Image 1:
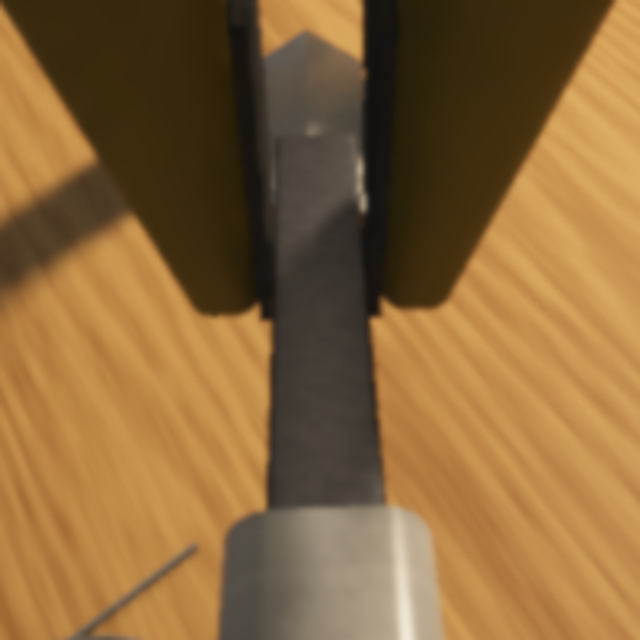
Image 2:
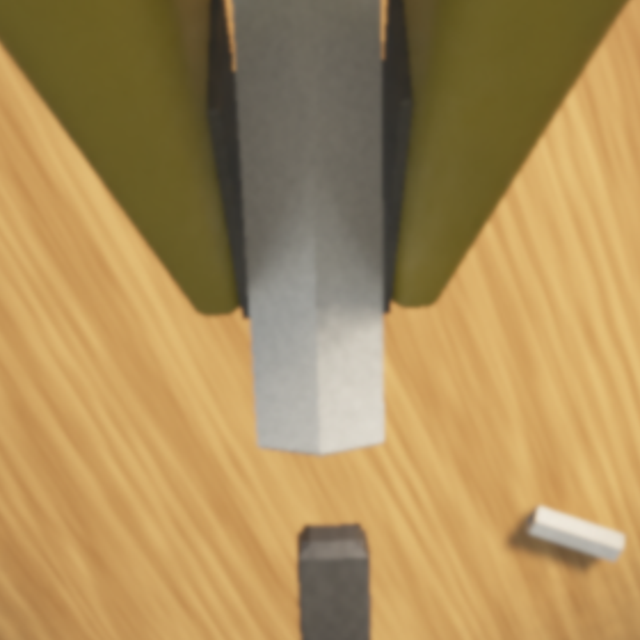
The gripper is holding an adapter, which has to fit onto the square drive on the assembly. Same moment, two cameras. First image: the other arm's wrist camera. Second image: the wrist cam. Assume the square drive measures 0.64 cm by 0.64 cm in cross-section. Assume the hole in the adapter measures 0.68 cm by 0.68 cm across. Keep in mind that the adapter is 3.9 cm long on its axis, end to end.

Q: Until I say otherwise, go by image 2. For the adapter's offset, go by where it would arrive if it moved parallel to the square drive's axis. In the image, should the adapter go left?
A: No
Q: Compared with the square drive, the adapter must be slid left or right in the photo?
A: Right
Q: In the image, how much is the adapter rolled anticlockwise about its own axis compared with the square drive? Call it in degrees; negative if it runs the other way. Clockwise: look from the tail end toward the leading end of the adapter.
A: 0
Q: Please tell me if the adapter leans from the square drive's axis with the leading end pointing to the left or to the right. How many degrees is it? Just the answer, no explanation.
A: 0°
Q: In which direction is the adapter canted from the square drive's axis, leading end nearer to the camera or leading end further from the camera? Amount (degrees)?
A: 0°
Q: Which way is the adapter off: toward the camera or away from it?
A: Away from the camera, 11.7 mm.
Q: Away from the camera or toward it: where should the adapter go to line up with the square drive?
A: Toward it
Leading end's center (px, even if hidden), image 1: [310, 262]
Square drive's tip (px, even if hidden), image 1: [316, 166]
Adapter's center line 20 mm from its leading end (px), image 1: [309, 164]
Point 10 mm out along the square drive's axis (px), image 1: [315, 115]
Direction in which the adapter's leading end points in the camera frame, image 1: [0.00, 0.70, -0.71]
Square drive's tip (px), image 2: [332, 532]
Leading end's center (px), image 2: [320, 437]
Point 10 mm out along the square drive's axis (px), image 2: [329, 422]
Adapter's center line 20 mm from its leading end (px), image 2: [313, 226]
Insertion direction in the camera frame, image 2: [0.04, 0.94, 0.33]
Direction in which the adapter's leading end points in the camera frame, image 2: [0.04, 0.94, 0.33]
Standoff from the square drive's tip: 5.6 mm
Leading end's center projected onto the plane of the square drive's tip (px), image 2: [321, 490]
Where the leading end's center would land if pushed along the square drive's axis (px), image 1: [311, 295]
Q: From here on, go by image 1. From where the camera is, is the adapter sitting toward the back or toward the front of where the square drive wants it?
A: back
